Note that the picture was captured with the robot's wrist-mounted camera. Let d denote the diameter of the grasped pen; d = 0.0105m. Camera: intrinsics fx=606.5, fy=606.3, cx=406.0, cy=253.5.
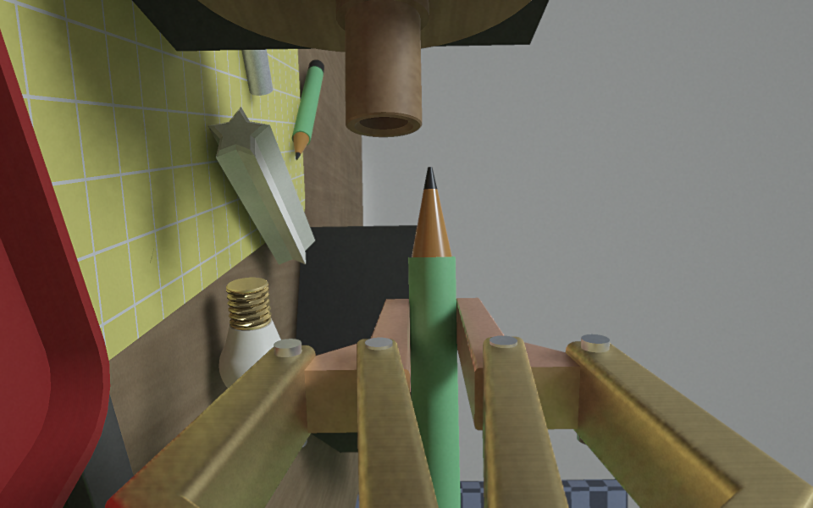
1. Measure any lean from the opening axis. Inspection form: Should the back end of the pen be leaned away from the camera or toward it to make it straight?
The back end should be leaned 6° toward the camera.
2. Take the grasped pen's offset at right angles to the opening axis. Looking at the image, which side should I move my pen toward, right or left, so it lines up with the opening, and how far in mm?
Left, 10 mm
